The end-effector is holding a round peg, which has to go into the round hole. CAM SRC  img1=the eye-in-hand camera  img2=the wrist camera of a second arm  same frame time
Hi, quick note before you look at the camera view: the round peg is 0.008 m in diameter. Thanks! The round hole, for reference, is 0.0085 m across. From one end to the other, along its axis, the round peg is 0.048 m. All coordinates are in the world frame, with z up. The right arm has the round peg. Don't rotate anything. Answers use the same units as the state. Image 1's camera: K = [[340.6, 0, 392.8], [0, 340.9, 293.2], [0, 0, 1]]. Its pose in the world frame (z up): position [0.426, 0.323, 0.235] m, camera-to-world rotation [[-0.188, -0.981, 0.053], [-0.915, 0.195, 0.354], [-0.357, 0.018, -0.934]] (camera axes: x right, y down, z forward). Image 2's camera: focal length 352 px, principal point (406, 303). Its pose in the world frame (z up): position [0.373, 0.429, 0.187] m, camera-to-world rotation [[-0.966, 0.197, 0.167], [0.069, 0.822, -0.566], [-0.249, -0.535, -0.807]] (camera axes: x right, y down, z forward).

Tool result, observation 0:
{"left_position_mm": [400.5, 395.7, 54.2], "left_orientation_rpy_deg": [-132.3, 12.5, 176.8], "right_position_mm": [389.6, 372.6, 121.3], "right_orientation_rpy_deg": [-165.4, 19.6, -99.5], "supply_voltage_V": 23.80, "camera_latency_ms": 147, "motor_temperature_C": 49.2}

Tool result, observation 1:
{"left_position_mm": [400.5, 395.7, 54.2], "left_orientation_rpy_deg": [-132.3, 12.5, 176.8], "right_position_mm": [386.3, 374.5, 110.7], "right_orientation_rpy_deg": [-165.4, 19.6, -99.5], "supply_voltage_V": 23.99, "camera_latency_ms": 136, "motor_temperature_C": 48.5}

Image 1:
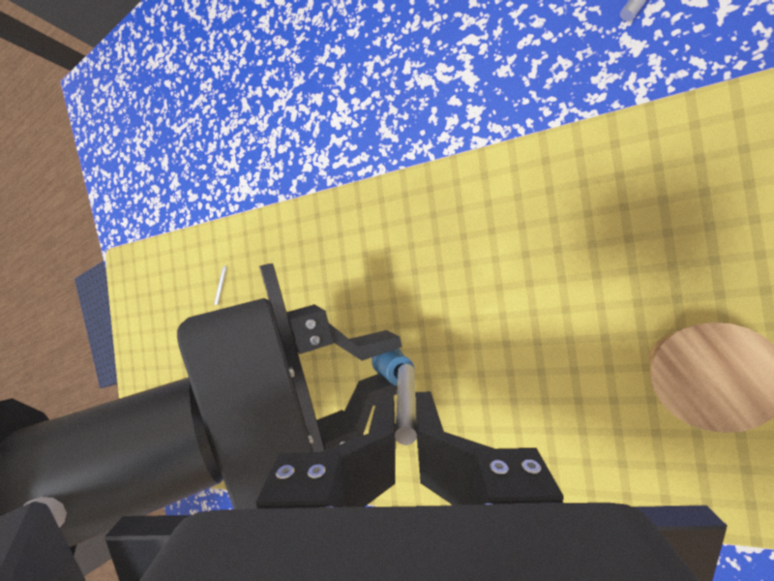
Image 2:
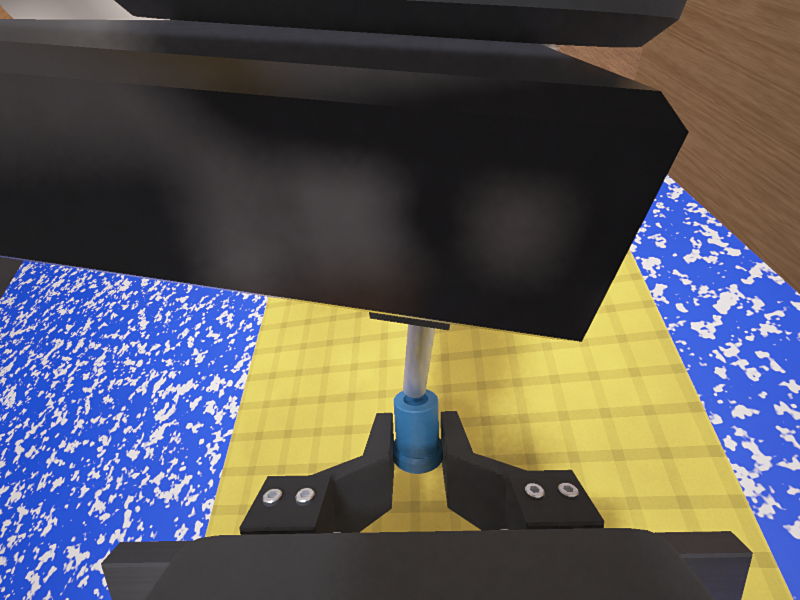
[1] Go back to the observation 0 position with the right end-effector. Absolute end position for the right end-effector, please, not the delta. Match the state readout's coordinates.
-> [389.6, 372.6, 121.3]
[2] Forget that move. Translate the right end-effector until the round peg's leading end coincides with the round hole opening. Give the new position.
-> [386.4, 377.8, 109.4]
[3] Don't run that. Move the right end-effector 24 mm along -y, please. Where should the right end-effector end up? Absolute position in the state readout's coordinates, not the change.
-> [386.3, 350.5, 110.7]
